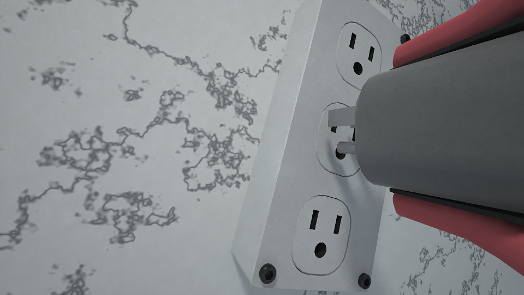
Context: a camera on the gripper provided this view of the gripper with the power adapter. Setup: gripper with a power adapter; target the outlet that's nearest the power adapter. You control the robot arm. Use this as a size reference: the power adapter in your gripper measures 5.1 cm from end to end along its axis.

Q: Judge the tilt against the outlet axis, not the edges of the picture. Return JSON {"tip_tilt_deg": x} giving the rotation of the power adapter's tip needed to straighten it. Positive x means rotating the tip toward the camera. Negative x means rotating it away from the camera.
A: {"tip_tilt_deg": -4}
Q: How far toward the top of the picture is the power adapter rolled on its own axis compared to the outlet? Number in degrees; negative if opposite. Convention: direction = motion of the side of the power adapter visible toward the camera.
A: -18
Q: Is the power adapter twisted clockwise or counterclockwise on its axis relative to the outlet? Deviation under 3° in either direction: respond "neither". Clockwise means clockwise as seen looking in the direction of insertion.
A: counterclockwise
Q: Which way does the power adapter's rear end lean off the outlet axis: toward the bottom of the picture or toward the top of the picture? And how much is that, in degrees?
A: 4° down
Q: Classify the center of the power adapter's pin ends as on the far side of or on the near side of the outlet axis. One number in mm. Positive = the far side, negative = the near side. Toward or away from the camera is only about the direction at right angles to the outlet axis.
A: -6.6
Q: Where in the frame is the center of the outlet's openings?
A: [343, 139]
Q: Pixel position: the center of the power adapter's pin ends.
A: [340, 132]
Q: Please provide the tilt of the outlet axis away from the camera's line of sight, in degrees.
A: 46
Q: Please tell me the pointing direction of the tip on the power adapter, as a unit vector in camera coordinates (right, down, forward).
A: [-0.47, -0.02, 0.88]
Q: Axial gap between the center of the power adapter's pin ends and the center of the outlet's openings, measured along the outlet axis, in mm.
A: 5.0 mm
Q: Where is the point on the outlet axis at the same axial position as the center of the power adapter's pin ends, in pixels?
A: [352, 138]
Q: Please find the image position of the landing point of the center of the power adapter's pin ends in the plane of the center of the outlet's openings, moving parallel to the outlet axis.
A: [330, 133]
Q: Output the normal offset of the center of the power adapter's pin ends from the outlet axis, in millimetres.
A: 7.3
